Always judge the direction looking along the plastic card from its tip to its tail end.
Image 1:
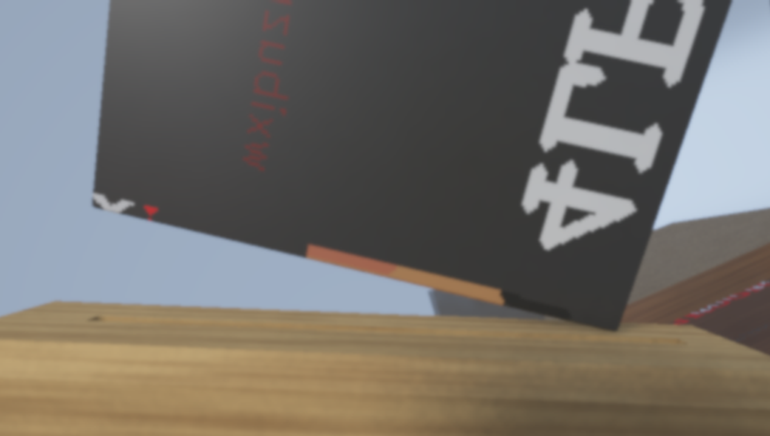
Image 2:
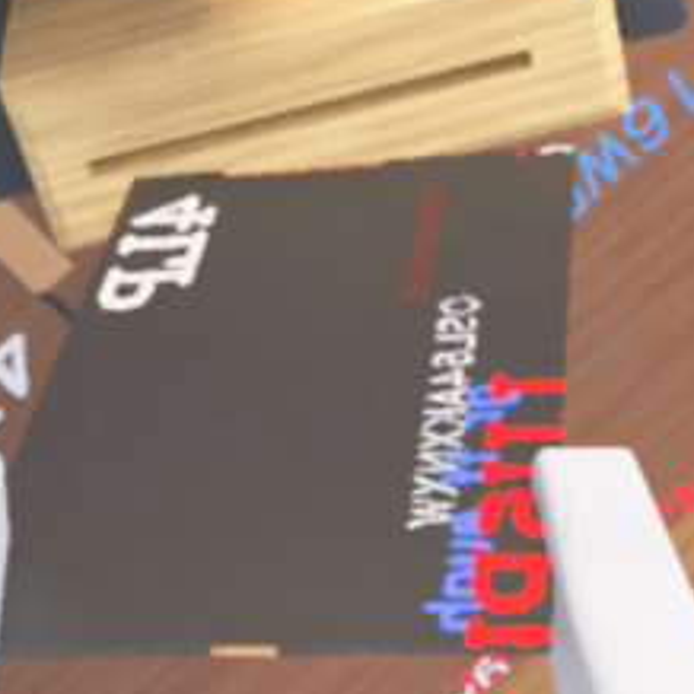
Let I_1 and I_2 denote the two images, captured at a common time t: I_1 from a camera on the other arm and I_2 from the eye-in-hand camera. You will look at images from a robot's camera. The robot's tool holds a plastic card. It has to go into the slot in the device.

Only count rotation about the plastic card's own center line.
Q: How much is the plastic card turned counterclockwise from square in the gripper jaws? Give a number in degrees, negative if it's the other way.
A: -10.2
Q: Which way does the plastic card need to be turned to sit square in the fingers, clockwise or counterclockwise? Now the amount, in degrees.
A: Counterclockwise, 10.2 degrees
